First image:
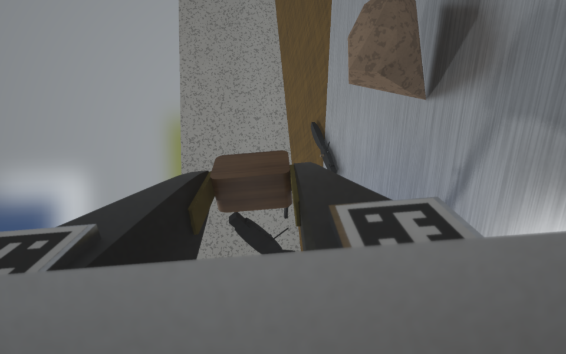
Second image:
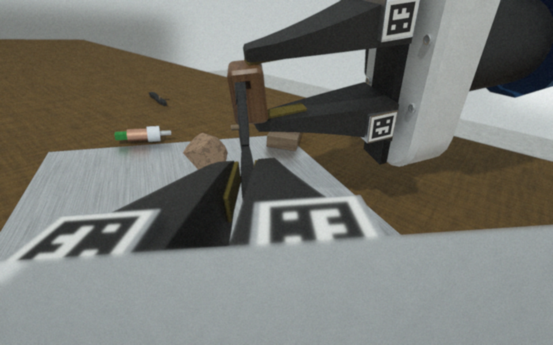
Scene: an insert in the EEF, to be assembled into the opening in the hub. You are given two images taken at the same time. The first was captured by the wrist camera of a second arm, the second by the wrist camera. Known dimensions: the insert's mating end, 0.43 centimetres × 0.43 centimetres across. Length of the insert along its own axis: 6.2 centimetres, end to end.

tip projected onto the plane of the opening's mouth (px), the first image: (228, 197)
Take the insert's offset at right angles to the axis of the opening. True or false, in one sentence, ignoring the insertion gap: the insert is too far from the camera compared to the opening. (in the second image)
False, it is not too far from the camera.
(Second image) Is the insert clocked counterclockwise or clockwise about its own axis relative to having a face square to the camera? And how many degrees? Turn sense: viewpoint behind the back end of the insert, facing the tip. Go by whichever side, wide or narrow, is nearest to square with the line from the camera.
clockwise, 4 deg
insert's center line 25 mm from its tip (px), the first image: (270, 248)
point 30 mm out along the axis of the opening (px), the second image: (246, 115)
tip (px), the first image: (232, 216)
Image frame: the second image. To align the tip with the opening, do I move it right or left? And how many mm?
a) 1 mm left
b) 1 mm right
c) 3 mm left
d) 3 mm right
d
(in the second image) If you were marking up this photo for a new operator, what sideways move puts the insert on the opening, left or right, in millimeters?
Right, 3 mm
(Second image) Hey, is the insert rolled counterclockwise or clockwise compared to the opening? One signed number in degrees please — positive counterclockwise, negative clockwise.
-9
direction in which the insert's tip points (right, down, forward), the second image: [-0.11, -0.94, 0.32]
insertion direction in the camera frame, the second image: [-0.09, -0.60, 0.79]
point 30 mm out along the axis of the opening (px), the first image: (249, 253)
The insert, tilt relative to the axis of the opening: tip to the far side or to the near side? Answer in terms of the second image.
near side
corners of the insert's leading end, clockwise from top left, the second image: (234, 81), (245, 81), (244, 88), (234, 88)
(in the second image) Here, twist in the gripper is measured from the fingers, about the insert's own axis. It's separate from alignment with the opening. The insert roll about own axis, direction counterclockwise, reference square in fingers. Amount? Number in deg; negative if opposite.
-10
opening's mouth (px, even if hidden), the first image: (239, 199)
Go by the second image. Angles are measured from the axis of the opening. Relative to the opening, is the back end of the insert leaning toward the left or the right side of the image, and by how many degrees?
Toward the right side, 4 degrees
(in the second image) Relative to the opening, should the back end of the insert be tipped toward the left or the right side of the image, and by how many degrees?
Toward the left side, 4 degrees
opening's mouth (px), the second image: (245, 86)
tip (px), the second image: (239, 85)
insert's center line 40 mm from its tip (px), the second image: (247, 174)
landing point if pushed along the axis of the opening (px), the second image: (240, 76)
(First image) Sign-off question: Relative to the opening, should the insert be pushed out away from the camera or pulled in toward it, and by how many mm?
In toward the camera, 3 mm
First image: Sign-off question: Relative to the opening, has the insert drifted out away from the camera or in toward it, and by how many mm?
Out away from the camera, 3 mm
